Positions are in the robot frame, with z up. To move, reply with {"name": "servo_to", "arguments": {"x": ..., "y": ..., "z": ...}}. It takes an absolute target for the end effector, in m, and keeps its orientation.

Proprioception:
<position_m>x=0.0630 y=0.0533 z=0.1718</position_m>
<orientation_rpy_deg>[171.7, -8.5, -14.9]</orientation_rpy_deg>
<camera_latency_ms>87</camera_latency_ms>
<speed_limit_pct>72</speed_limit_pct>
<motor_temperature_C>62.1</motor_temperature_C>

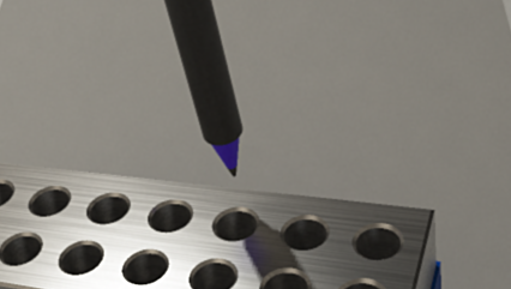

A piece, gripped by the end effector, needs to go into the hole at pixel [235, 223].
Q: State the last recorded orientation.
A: [171.7, -8.5, -14.9]

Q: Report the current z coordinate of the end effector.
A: 0.1718
